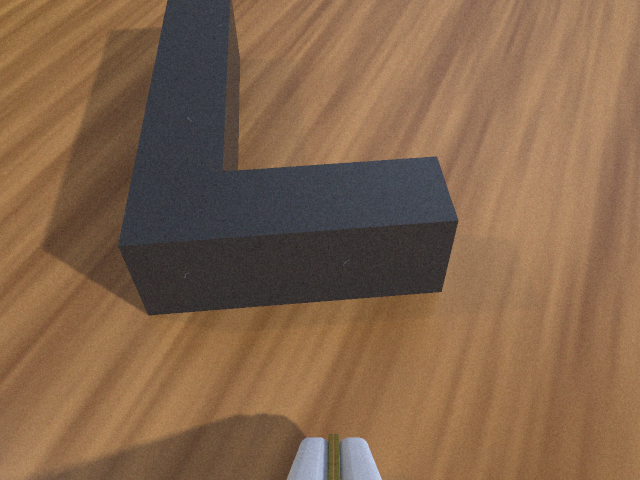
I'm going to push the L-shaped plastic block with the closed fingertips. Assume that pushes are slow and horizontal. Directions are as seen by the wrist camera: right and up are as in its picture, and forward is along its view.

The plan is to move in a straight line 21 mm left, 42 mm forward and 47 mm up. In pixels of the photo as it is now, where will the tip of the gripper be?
(253, 222)

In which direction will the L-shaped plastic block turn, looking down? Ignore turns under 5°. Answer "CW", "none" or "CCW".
none
